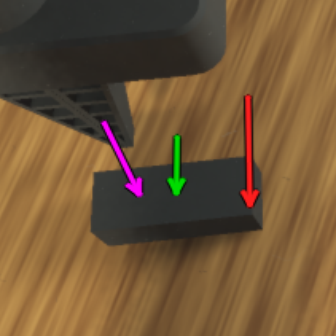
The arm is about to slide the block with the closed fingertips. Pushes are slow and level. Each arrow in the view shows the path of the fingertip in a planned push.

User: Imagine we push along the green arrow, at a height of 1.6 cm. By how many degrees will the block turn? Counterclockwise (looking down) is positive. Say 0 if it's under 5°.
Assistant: 0
